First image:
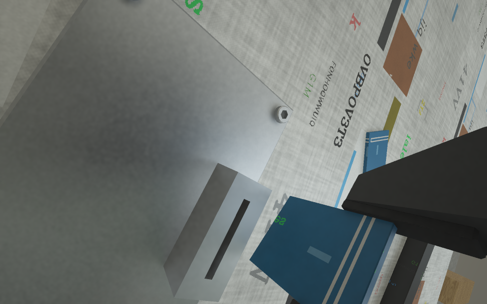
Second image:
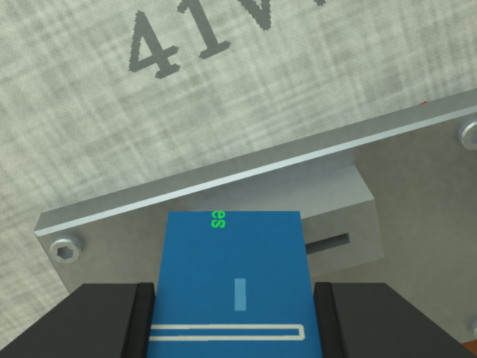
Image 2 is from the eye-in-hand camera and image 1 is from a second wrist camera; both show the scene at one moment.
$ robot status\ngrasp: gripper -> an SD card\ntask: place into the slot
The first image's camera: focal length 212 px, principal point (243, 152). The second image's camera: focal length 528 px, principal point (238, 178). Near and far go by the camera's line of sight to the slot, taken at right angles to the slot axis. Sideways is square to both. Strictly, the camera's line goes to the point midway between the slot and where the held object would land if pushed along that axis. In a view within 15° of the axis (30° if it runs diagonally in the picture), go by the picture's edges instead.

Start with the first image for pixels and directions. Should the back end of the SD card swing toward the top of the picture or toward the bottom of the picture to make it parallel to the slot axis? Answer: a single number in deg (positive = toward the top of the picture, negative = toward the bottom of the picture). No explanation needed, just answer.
-5
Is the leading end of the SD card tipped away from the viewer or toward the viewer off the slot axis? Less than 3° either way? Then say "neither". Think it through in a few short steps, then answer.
Leading end at (272, 227)
30 mm back along its center line: (364, 274)
If it were straight, that would be at (365, 293)
The difference has a component of 9.0 px toward the viewer
At about 2.36 px/mm, that's 9.0 / 2.36 = 3.8 mm
Its back end leans asin(3.8 / 30) = 7° that way, so its leading end points away from the viewer
So: Away
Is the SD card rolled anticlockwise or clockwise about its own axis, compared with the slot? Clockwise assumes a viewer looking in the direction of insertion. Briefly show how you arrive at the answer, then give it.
Across its leading end, its midline runs from (251, 261) to (291, 197)
Matched to the slot, that would run from (258, 265) to (285, 192)
So it's rolled about 15° clockwise
So: Clockwise
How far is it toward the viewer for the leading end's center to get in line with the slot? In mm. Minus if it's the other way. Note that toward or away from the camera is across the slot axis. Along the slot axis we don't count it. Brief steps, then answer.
The first image: leading end at (272, 227), slot at (228, 238)
The second image: leading end at (234, 214), slot at (289, 254)
Let g be the gap along the axis, d the offset away from the first image's camera, and s the offset downward in the first image
s ≈ -11.0 mm
In the first image it looks 7.9 mm out along the axis: 0.65 g + 0.75 d + 0.09 s = 7.9
In the second image it looks -9.6 mm out along the axis: 0.63 g - 0.75 d + 0.2 s = -9.6
Solving: g = 1.2 mm, d = 10.8 mm
So: 10.8
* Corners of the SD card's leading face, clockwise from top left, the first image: (289, 195), (293, 199), (253, 263), (248, 259)
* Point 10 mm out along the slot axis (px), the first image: (246, 258)
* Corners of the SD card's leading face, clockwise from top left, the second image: (168, 210), (299, 210), (298, 219), (169, 219)
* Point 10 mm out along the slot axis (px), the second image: (299, 287)
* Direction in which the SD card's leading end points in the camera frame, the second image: [-0.01, -0.60, 0.80]
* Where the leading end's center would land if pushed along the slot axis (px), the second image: (233, 211)
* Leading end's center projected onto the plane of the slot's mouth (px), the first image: (270, 225)
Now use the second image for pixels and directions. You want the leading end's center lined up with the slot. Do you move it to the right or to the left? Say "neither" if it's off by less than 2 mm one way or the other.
Right
